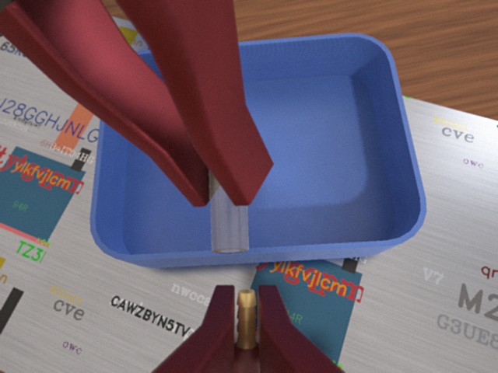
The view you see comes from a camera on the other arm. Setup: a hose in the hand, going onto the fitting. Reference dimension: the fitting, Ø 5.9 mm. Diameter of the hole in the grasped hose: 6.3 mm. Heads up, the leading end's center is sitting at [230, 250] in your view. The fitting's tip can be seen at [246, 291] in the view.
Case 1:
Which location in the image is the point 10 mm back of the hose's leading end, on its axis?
[229, 217]

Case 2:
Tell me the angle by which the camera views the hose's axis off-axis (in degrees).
82

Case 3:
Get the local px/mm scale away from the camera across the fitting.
1.1

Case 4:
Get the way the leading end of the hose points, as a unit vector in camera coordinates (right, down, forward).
[0.04, 1.00, -0.04]

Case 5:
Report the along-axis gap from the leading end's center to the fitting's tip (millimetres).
10.9

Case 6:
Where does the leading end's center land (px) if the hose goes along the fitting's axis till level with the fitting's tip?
[230, 286]

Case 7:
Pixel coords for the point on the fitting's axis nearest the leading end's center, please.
[246, 253]

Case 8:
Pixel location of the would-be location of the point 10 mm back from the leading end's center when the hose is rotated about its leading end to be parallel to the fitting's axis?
[230, 217]

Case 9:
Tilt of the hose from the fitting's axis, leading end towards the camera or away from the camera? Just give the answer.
towards

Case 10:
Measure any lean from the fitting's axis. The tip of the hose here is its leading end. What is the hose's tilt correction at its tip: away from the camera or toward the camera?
The tip needs 3° away from the camera.

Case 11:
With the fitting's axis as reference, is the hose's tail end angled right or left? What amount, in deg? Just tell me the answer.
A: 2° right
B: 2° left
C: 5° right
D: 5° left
B

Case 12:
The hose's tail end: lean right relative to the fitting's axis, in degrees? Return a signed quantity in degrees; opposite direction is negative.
-2

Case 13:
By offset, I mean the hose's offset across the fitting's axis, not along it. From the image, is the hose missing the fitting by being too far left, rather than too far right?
Yes

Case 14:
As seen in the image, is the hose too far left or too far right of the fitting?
Too far left

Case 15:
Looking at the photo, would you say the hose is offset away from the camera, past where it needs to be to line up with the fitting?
Yes

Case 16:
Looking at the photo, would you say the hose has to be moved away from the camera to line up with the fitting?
No
